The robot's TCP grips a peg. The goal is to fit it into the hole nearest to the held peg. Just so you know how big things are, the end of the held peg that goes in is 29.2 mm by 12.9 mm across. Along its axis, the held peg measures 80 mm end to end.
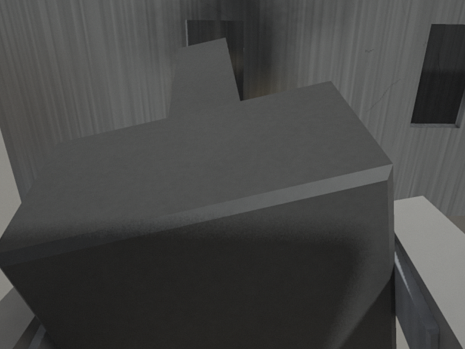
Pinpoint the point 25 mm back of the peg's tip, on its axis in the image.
[218, 132]
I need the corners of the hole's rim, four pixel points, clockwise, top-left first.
[185, 19], [243, 20], [243, 126], [190, 125]
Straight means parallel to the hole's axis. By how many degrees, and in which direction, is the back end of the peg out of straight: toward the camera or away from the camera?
2°, away from the camera
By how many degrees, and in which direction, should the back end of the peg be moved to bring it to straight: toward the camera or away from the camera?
2°, toward the camera
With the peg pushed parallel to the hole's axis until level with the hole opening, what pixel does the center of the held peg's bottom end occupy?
[216, 80]
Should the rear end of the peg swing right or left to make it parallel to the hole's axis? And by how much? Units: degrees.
6° left
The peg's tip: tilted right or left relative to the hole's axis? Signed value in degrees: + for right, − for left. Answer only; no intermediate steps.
-6
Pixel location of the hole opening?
[215, 76]
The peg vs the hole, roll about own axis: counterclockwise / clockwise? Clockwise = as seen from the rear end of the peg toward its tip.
counterclockwise
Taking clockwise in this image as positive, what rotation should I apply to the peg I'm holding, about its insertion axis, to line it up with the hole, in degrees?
+12°
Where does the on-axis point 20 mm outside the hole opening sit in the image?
[211, 98]
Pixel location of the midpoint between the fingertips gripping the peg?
[230, 252]
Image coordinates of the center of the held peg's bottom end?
[214, 91]
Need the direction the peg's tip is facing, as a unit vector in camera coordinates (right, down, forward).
[-0.11, -0.51, 0.85]
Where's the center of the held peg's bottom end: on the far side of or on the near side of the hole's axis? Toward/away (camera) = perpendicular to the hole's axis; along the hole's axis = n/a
far side
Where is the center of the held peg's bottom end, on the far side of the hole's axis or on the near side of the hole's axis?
far side
